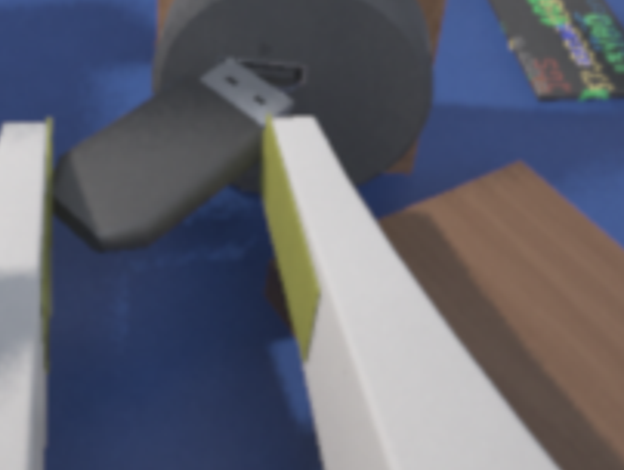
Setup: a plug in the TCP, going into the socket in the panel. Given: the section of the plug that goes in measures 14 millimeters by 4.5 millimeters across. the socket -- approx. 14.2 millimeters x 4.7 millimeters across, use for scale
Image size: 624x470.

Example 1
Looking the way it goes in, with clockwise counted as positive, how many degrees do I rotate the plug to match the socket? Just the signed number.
-8
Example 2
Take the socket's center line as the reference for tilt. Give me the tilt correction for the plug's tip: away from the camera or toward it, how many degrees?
Away from the camera, 7°
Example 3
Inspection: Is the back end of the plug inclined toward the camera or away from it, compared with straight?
The back end is inclined 7° away from the camera.
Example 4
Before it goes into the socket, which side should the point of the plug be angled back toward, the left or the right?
It should be angled back toward the left.
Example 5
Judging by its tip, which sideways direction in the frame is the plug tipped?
Right
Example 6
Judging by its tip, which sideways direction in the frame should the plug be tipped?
Left
